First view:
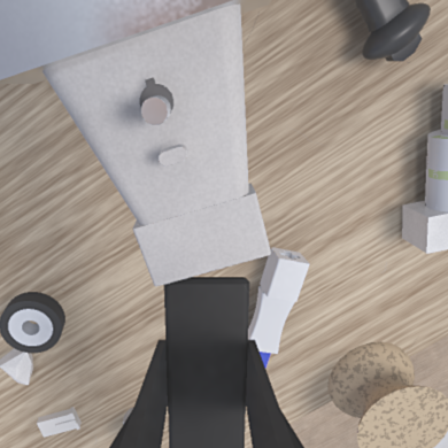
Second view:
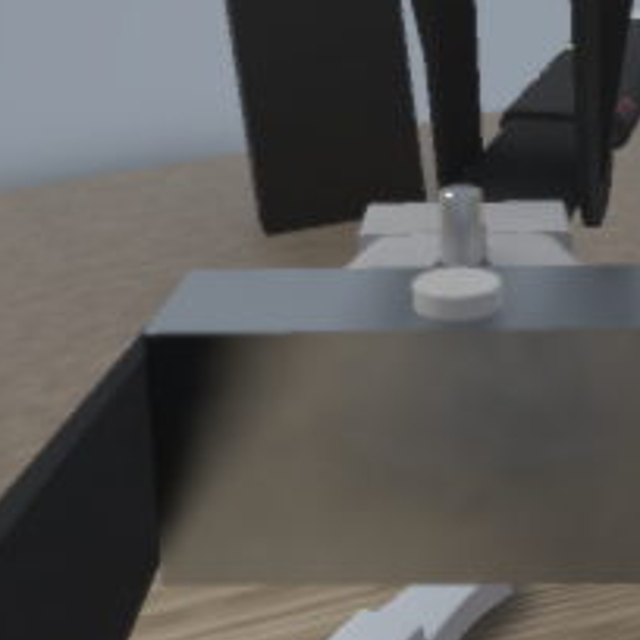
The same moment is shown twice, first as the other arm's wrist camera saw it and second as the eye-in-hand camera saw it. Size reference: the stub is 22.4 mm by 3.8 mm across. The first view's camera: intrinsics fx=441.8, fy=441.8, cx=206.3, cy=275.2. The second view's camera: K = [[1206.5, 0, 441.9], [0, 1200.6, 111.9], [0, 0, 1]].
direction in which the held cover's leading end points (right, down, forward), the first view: [0.28, 0.88, 0.39]
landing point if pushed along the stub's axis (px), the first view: (211,280)
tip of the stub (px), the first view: (206,278)
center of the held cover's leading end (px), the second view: (466,237)
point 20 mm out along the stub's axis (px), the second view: (443,292)
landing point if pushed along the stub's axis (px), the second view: (475,225)
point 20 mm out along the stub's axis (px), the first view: (206,200)
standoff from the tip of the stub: 5 mm
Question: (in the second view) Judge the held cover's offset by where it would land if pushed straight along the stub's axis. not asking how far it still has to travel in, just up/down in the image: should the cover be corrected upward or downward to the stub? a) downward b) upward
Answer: a
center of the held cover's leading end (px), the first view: (211,263)
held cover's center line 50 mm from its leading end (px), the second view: (462,372)
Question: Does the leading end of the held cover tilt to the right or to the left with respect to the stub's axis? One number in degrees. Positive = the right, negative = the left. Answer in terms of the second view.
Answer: -16
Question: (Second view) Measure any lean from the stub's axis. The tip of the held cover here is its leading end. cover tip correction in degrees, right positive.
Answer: 16
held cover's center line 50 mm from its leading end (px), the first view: (144,49)
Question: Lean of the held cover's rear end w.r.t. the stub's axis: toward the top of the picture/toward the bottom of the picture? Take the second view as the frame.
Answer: up
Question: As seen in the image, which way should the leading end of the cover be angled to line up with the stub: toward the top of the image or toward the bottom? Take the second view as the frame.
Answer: top
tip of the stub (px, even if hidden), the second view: (483,237)
